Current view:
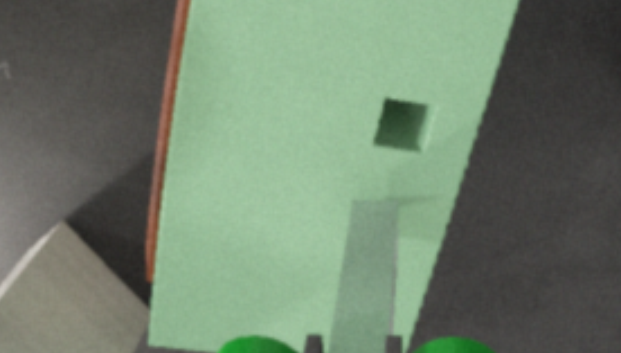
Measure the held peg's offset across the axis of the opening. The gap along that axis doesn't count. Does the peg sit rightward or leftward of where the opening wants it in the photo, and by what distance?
Leftward, 10.2 mm
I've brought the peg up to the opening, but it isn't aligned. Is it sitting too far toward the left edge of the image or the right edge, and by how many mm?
The left edge, 10.2 mm
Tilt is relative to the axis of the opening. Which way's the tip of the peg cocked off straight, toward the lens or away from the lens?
Away
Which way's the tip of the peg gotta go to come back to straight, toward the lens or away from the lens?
Toward
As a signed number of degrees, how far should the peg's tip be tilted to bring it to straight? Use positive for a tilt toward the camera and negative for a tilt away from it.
+4°
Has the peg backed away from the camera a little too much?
Yes
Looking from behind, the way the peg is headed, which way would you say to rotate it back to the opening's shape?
Clockwise.
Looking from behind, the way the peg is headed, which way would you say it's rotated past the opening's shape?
Counterclockwise.
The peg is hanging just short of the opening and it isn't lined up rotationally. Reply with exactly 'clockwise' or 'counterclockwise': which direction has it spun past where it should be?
counterclockwise
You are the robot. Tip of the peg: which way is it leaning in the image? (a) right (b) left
a
